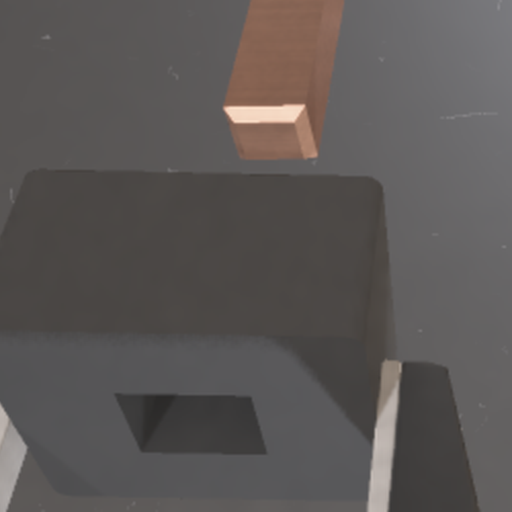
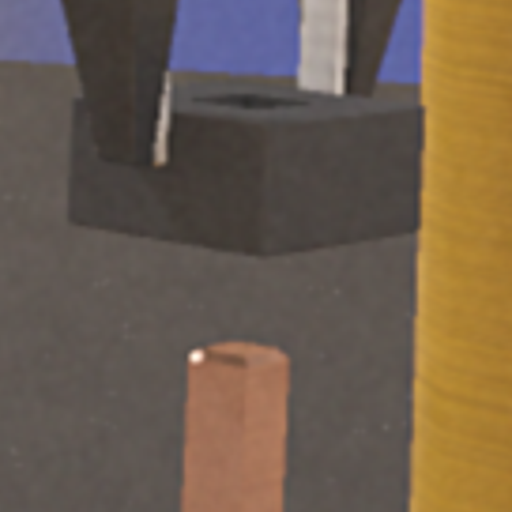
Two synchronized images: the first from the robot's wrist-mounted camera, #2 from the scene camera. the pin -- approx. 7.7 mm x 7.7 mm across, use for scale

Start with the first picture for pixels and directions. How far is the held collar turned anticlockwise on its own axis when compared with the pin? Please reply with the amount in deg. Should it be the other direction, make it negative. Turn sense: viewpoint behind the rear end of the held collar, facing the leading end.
-4
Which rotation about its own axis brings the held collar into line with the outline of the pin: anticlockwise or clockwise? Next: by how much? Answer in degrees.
Anticlockwise, 4°
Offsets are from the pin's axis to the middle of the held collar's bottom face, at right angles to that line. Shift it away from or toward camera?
Toward
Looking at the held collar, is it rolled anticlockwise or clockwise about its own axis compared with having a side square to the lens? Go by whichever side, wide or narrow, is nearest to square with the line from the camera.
Anticlockwise
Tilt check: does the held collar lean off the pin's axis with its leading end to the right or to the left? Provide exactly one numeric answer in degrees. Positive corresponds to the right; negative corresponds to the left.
0
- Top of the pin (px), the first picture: (269, 141)
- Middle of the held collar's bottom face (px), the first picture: (228, 268)
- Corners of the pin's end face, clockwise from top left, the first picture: (234, 122), (294, 121), (304, 158), (246, 159)
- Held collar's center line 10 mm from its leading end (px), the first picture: (204, 379)
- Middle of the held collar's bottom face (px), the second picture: (244, 227)
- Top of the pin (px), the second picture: (239, 348)
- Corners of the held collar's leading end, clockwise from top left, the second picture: (61, 222), (229, 198), (425, 231), (262, 258)
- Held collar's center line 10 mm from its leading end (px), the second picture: (249, 135)
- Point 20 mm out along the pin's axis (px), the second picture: (247, 164)
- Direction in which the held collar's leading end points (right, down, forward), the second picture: [-0.05, 1.00, 0.05]
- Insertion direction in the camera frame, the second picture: [-0.05, 1.00, 0.05]
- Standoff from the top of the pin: 12.9 mm
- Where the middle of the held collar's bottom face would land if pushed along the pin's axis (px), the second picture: (239, 345)
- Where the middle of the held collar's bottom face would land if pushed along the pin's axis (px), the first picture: (255, 149)
